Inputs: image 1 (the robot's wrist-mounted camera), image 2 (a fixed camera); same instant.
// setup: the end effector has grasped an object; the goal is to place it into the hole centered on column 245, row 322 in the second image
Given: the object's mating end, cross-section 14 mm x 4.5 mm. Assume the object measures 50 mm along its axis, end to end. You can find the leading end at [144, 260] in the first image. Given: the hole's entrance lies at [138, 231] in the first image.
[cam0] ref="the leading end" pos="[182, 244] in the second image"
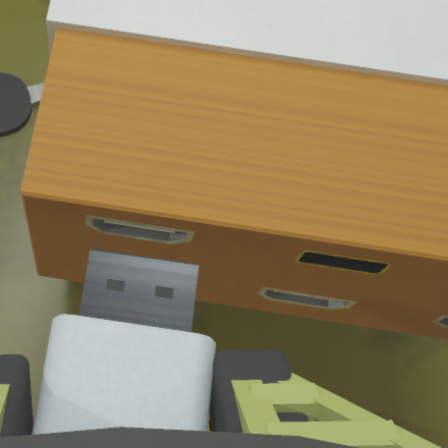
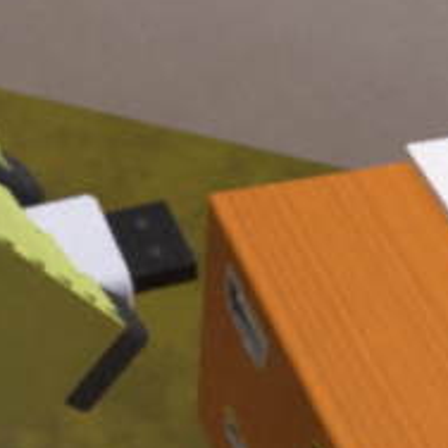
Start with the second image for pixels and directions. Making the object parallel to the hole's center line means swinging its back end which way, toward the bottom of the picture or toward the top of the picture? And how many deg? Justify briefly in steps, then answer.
Leading end at [182, 244]
10 mm back along its center line: [105, 261]
If it were straight, that would be at [105, 257]
The difference has a component of 4.1 px toward the bottom of the picture
At about 8.01 px/mm, that's 4.1 / 8.01 = 0.5 mm
Its back end leans asin(0.5 / 10) = 3° that way, so its leading end points toward the top of the picture
=> 3° up
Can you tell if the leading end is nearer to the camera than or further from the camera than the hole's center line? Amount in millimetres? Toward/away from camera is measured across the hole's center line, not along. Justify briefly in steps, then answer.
The second image: leading end at [182, 244], hole at [245, 322]
The first image: leading end at [144, 260], hole at [138, 231]
Let g be the gap along the axis, d the offset away from the second image's camera, and s the offset downward in the second image
s ≈ -11.3 mm
In the second image it looks 6.1 mm out along the axis: 0.96 g + 0.27 d + 0.01 s = 6.1
In the first image it looks 1.3 mm across the axis (right is positive): -0.75 d + 0.66 s = 1.3
Solving: g = 9.8 mm, d = -11.7 mm
=> 11.7 mm nearer
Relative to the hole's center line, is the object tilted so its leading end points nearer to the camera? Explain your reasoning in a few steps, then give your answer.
If it were straight, the object would be seen about 76° from end-on
It's seen about 78° from end-on
Its back end leans 78 - 76 = 2° further from the camera, so its leading end points nearer to the camera
=> yes
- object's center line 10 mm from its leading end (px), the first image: [133, 337]
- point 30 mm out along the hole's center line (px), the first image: [108, 433]
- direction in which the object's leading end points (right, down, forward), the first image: [0.15, -0.92, 0.36]
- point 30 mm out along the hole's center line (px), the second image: [26, 360]
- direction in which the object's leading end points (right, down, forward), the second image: [0.97, -0.22, 0.10]
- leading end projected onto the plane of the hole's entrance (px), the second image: [256, 232]
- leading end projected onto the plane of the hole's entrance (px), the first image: [153, 192]
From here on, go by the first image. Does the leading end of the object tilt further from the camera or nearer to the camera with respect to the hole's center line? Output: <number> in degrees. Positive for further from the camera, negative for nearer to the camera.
-4
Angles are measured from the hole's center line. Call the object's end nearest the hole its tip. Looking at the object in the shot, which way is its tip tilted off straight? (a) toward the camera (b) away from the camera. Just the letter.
a
